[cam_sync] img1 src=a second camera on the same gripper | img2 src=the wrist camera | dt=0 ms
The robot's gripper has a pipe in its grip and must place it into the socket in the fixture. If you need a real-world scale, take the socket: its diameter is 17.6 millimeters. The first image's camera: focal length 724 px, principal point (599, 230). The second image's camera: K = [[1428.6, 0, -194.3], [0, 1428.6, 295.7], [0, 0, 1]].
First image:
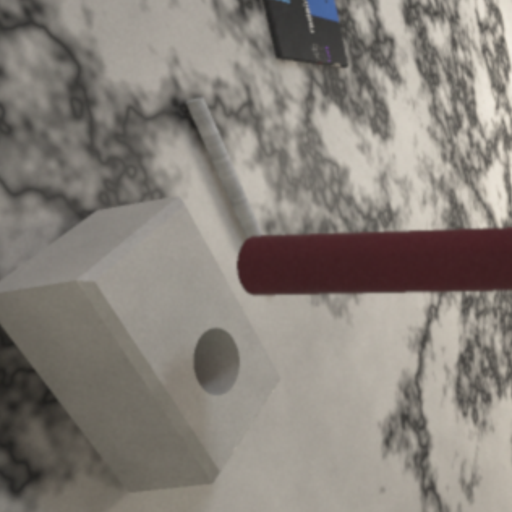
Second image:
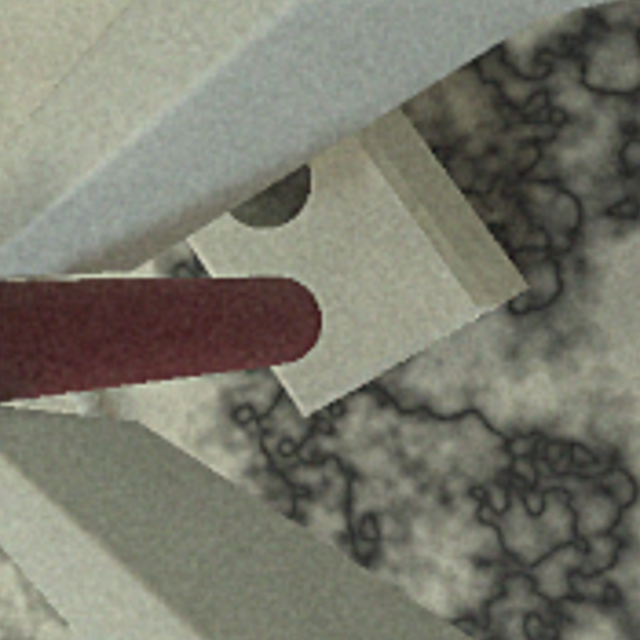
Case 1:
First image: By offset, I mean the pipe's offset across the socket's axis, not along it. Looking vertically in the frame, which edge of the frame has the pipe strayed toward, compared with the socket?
The top edge

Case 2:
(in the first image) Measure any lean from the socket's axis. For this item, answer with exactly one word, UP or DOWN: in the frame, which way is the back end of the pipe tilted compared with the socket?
DOWN

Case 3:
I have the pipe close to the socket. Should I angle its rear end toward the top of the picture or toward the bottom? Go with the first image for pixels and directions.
Top

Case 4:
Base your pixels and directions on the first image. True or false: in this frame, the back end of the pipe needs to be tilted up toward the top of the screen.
True

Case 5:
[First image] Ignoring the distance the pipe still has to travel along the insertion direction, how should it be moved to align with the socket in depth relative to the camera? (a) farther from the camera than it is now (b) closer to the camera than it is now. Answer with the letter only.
a

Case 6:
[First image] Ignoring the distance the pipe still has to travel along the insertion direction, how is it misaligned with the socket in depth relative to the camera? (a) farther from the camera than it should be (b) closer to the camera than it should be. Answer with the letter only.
b

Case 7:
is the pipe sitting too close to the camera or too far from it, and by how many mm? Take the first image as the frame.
too close to the camera, 9.4 mm
